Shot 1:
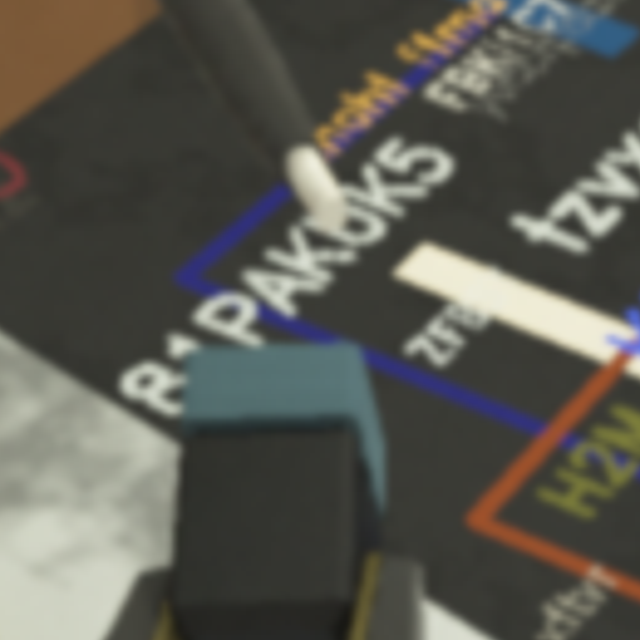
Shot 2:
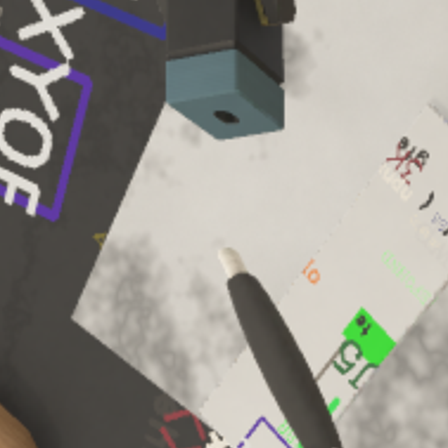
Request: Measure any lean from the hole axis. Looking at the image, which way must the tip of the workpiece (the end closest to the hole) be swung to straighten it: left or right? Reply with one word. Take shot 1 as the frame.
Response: left
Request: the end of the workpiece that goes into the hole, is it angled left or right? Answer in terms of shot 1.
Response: right
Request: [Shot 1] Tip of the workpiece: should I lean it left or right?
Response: Left.
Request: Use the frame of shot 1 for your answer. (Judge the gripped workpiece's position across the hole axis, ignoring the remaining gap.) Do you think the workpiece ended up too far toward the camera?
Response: No
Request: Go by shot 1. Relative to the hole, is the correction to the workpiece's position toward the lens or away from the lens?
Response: Toward the lens
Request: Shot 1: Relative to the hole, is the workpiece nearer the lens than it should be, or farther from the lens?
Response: Farther
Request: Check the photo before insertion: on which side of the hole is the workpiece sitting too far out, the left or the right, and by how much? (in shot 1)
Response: The right, 3 mm
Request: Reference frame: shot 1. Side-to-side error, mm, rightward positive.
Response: 3 mm
